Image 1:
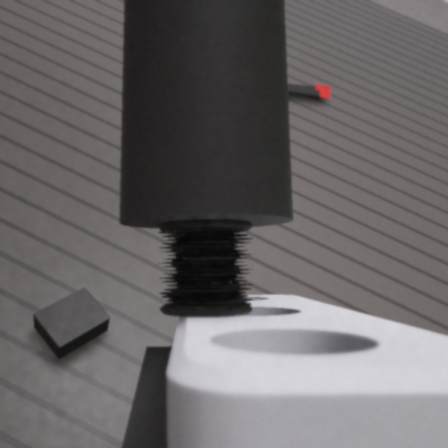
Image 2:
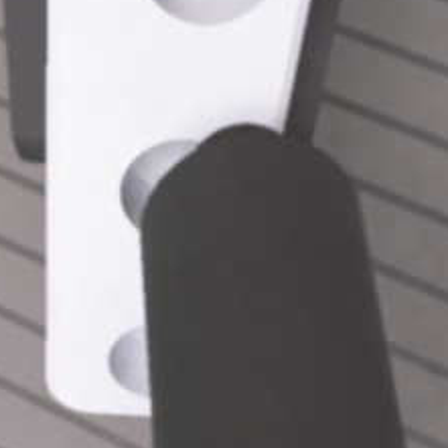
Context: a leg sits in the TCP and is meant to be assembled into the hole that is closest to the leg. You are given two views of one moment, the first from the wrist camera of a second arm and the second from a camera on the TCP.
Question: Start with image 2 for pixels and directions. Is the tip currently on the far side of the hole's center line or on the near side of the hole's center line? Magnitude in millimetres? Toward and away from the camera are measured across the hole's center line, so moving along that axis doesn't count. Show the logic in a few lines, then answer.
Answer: Image 2: tip at (241, 172), hole at (180, 194)
Image 1: tip at (206, 312), hole at (250, 310)
Let g be the gap along the axis, d the offset away from image 2's camera, and s the offset to the right in image 2
s ≈ 8.8 mm
In image 2 it looks -2.5 mm out along the axis: 0.54 g + 0.84 d - 0.05 s = -2.5
In image 1 it looks -0.3 mm out along the axis: 1.0 g + 0.09 d - 0.03 s = -0.3
Solving: g = 0.2 mm, d = -2.6 mm
Final answer: near side, 2.6 mm

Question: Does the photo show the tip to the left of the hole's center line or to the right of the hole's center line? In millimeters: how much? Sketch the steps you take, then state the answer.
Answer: Tip at (241, 172), hole at (180, 194)
Gap along the axis ≈ 0.2 mm
Pushed straight in, it lands at (241, 171)
Its miss has a component of 63.0 px right
Scale that way ≈ 7.19 px/mm
Offset = 63.0 / 7.19 = 8.8 mm
Final answer: right, 8.8 mm

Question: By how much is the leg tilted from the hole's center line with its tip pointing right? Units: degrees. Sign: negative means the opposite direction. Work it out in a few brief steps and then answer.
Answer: Tip at (241, 172)
30 mm back along its center line: (259, 310)
If it were straight, that would be at (258, 312)
The difference has a component of 0.3 px right
At about 8.66 px/mm, that's 0.3 / 8.66 = 0.0 mm
Its rear end leans asin(0.0 / 30) = 0° that way
Final answer: 0
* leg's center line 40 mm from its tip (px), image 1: (204, 65)
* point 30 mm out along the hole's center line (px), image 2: (186, 334)
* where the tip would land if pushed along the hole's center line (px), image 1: (206, 313)

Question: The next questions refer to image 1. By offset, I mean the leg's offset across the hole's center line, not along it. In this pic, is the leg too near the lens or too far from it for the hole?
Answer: Too near

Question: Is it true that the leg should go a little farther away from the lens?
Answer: Yes

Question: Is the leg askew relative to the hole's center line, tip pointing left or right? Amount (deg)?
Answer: 0°
